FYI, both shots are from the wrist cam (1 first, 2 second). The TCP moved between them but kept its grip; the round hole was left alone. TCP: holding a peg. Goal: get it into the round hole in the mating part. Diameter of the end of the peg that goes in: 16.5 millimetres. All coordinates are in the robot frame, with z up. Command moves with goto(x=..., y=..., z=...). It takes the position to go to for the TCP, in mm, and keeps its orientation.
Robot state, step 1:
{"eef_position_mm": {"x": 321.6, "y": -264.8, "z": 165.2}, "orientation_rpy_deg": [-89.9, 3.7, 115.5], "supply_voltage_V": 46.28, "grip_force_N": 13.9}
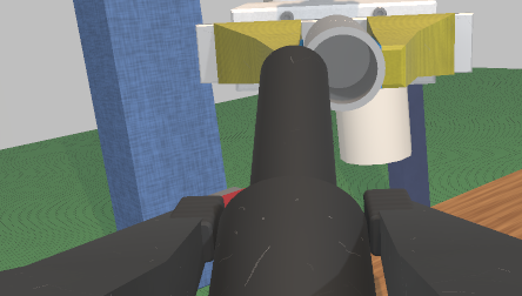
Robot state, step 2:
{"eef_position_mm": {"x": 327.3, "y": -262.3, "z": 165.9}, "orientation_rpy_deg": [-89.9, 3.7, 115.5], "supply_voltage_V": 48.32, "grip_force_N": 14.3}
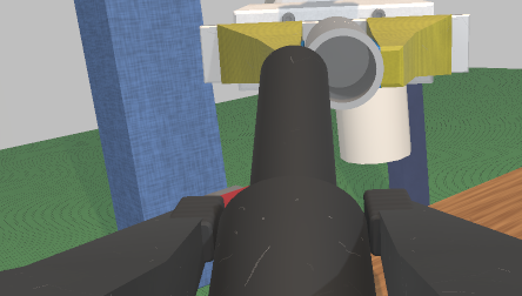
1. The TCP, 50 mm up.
goto(x=327.3, y=-262.3, z=215.9)
